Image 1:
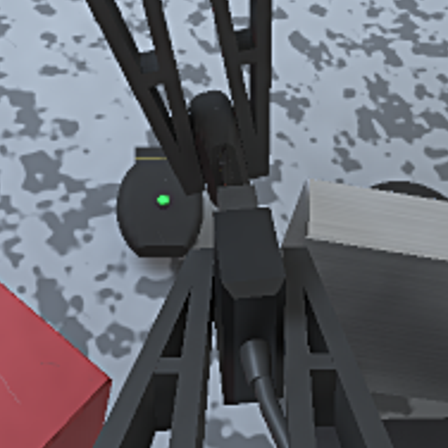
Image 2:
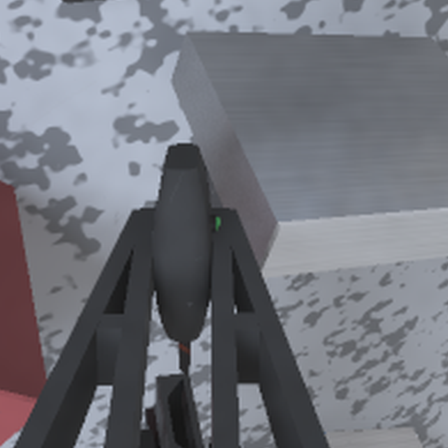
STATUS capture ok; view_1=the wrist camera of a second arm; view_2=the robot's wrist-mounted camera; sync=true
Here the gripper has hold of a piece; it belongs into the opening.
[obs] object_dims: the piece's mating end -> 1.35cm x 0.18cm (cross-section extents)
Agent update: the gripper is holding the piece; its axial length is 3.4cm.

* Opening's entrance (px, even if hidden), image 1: (236, 233)
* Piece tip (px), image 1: (230, 189)
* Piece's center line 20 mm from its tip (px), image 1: (219, 148)
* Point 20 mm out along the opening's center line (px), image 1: (225, 167)
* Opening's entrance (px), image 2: (180, 417)
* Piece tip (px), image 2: (185, 354)
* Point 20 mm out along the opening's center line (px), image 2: (185, 318)
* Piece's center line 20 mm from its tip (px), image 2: (183, 238)
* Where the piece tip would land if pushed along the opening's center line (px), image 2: (182, 417)
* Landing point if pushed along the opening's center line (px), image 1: (238, 233)

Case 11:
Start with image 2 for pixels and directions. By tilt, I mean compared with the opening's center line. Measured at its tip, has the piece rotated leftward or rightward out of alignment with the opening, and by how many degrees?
Rightward, 3°

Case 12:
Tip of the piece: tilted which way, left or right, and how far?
3° to the right

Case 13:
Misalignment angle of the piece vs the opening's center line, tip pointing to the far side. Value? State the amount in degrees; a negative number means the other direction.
-11

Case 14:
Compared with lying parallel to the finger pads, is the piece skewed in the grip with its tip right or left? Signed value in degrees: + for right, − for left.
1

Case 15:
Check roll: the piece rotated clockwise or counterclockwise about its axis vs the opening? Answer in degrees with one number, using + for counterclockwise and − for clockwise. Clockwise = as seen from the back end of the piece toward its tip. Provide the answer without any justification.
-10

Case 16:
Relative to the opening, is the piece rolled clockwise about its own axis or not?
Yes
